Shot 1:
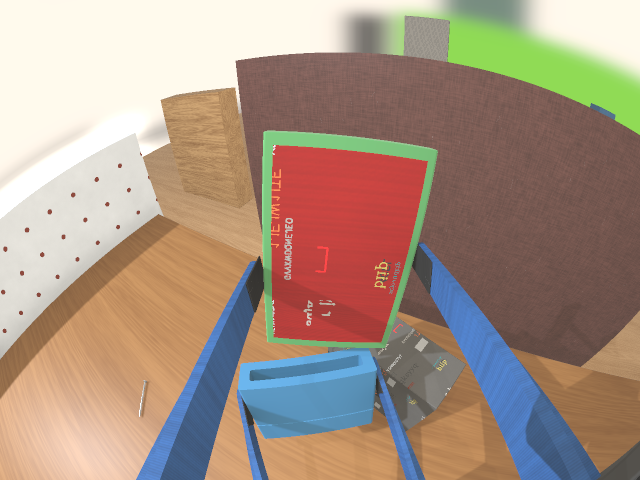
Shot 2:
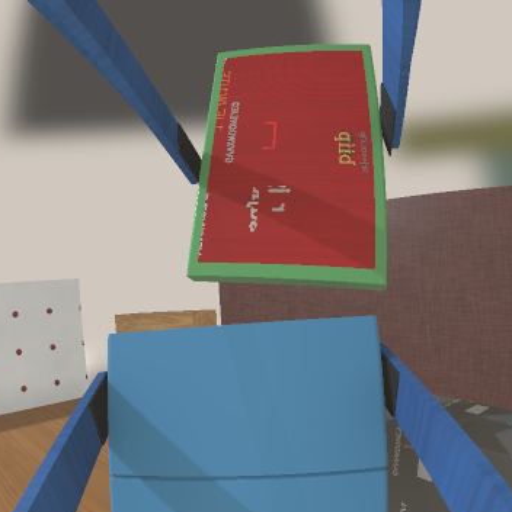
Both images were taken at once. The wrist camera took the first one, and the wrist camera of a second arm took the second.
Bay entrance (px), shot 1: (305, 369)
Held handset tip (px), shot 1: (327, 341)
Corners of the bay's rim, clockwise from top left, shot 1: (249, 370), (360, 354), (363, 364), (249, 381)
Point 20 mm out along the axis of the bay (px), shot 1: (301, 347)
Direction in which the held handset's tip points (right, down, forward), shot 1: [-0.08, 0.89, 0.45]
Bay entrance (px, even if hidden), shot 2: (241, 332)
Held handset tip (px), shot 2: (284, 281)
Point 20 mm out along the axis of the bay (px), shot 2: (238, 274)
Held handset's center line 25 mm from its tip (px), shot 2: (288, 214)
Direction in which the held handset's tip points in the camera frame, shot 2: [-0.11, 0.99, -0.06]
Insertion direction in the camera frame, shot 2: [0.03, 0.98, -0.18]
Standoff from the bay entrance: 17.4 mm
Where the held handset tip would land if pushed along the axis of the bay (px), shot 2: (288, 331)
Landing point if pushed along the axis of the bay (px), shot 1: (329, 361)

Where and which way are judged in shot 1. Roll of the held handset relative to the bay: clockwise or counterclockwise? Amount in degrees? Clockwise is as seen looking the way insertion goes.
8° clockwise

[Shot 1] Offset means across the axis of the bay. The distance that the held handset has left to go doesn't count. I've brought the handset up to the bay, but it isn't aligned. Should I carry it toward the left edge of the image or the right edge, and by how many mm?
The left edge, 15.1 mm

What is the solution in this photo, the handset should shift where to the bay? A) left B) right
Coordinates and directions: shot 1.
A

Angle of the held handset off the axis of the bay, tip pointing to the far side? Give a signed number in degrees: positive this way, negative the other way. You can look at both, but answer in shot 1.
+6

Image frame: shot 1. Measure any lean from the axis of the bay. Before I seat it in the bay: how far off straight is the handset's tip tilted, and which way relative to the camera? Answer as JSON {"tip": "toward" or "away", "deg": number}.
{"tip": "away", "deg": 6}

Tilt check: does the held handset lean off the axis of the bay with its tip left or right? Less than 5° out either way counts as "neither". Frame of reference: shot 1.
Left

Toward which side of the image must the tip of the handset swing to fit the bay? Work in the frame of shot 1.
Right

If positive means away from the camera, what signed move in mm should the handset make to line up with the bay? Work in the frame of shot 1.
-4.1 mm

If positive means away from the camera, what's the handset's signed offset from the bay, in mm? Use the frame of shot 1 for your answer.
+4.1 mm

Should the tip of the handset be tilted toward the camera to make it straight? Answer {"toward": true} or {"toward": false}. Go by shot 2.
{"toward": true}

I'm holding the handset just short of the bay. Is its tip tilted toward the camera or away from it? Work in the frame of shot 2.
Away from the camera.

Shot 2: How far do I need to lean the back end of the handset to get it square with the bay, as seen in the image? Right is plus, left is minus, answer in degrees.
-9°

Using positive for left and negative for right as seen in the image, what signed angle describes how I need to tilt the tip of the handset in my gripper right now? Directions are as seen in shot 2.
-9°
